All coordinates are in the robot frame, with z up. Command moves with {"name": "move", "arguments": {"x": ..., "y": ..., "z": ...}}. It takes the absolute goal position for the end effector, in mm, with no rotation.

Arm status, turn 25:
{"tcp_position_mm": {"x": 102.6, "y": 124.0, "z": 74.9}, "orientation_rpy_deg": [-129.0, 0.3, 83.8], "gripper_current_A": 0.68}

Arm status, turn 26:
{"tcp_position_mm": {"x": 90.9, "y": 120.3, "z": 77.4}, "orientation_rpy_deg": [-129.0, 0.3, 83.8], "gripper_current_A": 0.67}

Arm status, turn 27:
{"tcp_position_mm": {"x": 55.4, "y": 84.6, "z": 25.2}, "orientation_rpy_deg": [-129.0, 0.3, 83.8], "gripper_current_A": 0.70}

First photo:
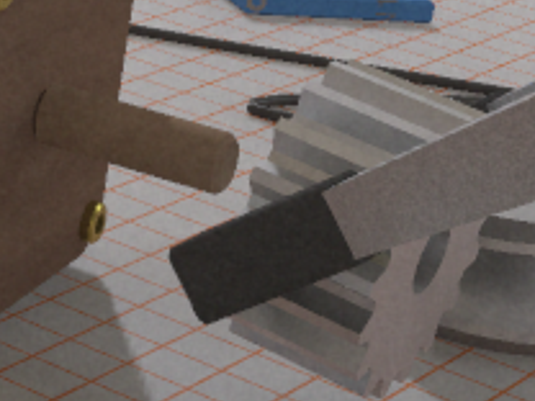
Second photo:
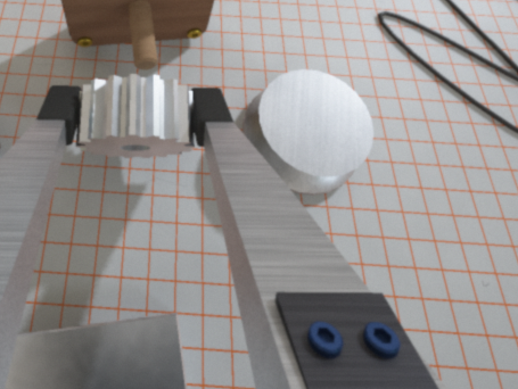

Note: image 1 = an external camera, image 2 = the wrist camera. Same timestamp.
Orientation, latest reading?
[-129.0, 0.3, 83.8]
